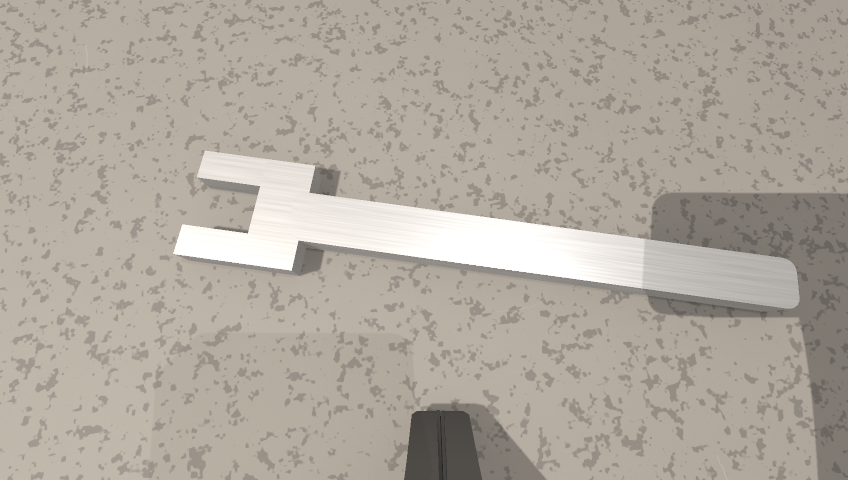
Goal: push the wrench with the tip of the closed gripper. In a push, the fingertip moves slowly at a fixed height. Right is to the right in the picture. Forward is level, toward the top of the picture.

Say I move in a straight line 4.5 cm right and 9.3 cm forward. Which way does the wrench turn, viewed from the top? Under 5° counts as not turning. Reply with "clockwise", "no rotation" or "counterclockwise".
counterclockwise

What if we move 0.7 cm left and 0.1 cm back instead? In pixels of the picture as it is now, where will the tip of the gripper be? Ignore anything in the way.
[416, 417]
